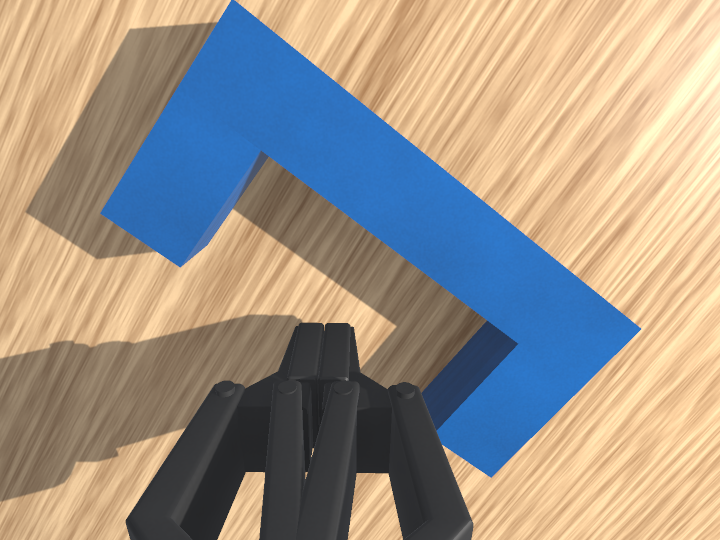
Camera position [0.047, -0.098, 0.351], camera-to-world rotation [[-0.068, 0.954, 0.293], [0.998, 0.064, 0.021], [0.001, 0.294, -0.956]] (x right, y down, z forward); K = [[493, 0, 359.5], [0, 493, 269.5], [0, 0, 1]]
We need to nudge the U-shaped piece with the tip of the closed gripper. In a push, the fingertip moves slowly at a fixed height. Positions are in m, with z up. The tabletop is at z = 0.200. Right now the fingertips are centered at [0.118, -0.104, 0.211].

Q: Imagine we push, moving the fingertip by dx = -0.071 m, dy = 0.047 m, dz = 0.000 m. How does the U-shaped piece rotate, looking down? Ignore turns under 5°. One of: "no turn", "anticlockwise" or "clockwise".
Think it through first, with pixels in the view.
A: The push goes from [325, 355] to [508, 130].
In the view, it goes mostly up.
The center of mass is at [395, 239].
The push's line passes right of the center of mass.
Pushing up, right of the center of mass, turns it counterclockwise.
Answer: anticlockwise

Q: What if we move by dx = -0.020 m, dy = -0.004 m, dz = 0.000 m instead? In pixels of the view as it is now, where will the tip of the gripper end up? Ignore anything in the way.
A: [315, 295]

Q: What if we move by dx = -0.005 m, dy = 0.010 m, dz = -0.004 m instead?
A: [358, 338]

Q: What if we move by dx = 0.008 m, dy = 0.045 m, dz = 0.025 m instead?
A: [483, 433]

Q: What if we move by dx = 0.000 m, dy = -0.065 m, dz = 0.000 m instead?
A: [117, 342]
